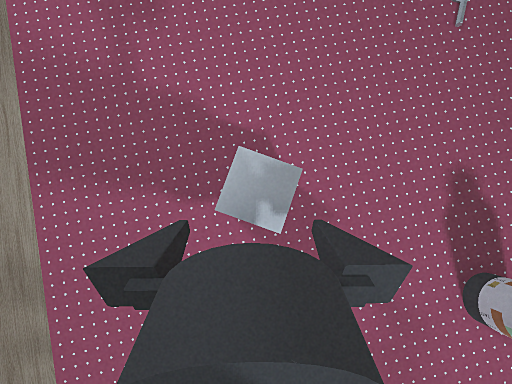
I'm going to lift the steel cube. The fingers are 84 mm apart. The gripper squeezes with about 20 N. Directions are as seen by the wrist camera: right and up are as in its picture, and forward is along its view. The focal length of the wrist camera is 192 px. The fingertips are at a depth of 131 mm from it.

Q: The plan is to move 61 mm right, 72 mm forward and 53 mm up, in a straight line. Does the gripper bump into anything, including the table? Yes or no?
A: Yes

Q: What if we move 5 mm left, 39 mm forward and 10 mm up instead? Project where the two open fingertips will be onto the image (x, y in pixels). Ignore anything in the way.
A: (199, 206) and (294, 206)

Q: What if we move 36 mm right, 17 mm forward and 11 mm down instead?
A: (243, 236) and (352, 236)

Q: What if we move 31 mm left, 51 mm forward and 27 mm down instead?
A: (175, 244) and (263, 244)

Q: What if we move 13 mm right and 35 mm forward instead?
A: (218, 218) and (315, 218)

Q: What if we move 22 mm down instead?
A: (189, 258) and (312, 257)

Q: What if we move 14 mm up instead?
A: (189, 205) and (312, 205)

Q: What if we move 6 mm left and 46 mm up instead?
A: (179, 157) and (303, 158)

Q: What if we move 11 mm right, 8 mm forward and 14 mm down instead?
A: (209, 243) and (324, 242)
